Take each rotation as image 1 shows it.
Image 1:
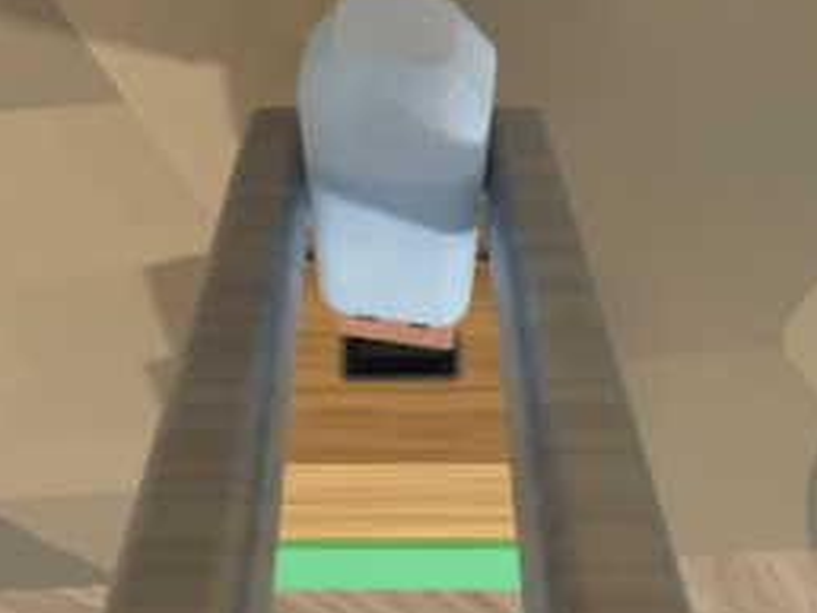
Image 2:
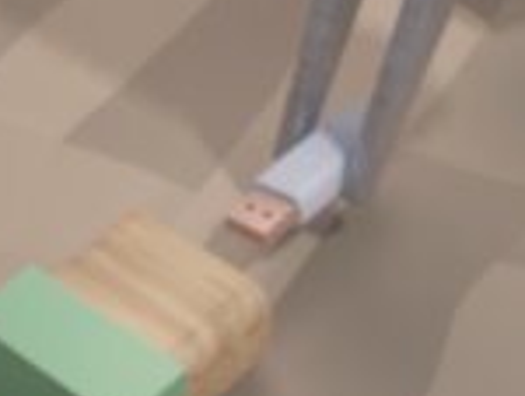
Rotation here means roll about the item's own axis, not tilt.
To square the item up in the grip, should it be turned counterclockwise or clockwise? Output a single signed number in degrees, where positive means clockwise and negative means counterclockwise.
-9
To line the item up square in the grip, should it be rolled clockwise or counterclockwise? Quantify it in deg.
Counterclockwise, 9°
